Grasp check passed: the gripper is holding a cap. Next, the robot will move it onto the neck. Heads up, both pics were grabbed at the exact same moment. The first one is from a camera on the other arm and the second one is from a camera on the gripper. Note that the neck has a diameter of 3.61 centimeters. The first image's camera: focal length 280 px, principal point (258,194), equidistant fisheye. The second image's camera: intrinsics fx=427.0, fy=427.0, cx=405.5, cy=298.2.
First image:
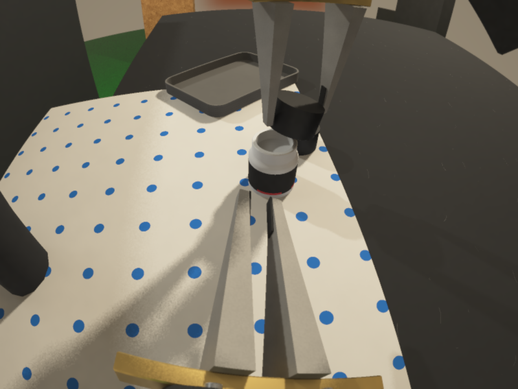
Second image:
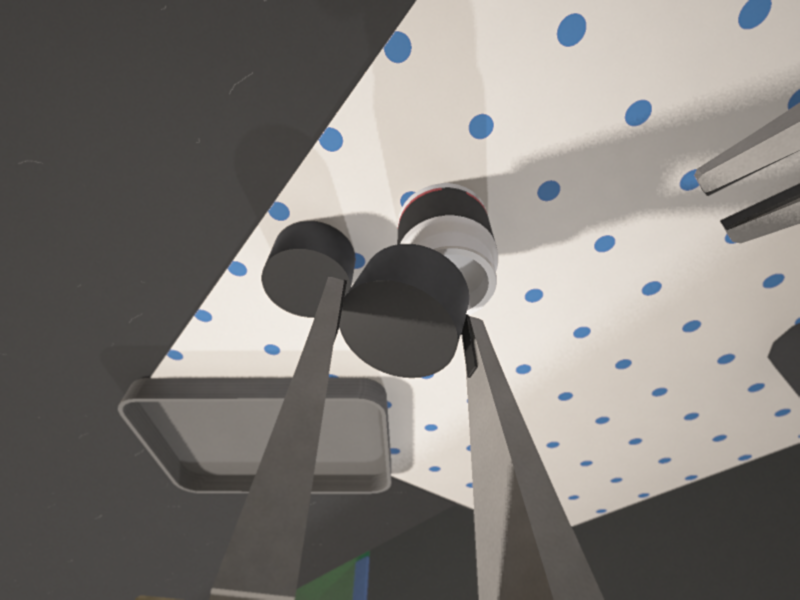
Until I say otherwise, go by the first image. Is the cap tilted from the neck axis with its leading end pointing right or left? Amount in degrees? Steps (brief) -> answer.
Leading end at (290,127)
20 mm back along its center line: (299,104)
If it were straight, that would be at (293,105)
The difference has a component of 5.9 px right
At about 1.33 px/mm, that's 5.9 / 1.33 = 4.4 mm
Its tail end leans asin(4.4 / 20) = 13° that way, so its leading end points left
Final answer: Left, 13 deg
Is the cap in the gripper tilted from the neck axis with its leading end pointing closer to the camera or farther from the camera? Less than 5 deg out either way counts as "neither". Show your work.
If it were straight, the cap would be seen about 57° from end-on
It's seen about 67° from end-on
Its tail end leans 67 - 57 = 10° farther from the camera, so its leading end points closer to the camera
Final answer: Closer
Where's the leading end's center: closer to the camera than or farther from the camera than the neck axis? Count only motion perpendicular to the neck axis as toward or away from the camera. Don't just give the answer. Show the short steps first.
The first image: leading end at (290,127), neck at (274,140)
The second image: leading end at (414,292), neck at (449,286)
Let g be the gap along the axis, d the offset away from the first image's camera, and s the offset to the right in the first image
s ≈ 11.3 mm
In the first image it looks 11.6 mm out along the axis: 0.8 g + 0.59 d - 0.02 s = 11.6
In the second image it looks -12.8 mm across the axis (right is positive): -0.89 d - 0.47 s = -12.8
Solving: g = 8.6 mm, d = 8.4 mm
Final answer: Farther
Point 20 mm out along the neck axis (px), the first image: (276,119)
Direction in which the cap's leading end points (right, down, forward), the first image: [-0.27, 0.74, 0.61]
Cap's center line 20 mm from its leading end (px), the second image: (398,326)
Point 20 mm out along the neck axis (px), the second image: (453,322)
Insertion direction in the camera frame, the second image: [0.01, -0.65, 0.76]
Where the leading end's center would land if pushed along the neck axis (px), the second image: (414,277)
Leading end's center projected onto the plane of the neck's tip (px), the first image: (289,135)
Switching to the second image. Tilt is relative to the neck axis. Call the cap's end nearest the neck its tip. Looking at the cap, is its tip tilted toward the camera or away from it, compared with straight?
away
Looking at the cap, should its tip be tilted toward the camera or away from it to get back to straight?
toward
